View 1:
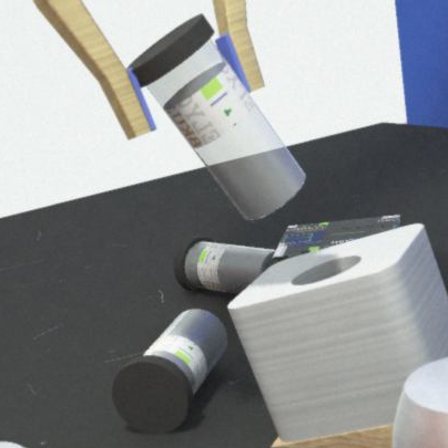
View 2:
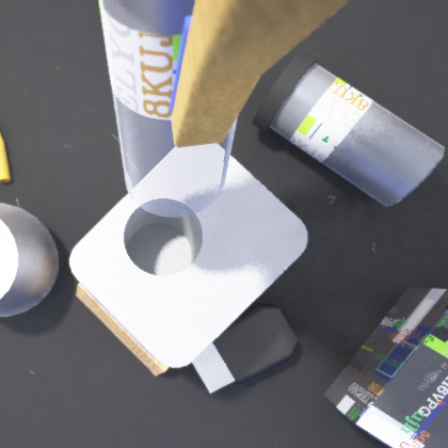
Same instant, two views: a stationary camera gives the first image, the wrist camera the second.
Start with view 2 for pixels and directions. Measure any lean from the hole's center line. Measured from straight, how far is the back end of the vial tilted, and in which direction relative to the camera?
15.9°, away from the camera
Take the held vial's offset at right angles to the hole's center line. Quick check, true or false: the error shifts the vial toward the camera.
False
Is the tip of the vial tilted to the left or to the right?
The tip is tilted to the right.
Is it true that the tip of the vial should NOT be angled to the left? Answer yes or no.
no
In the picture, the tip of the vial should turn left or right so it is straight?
left
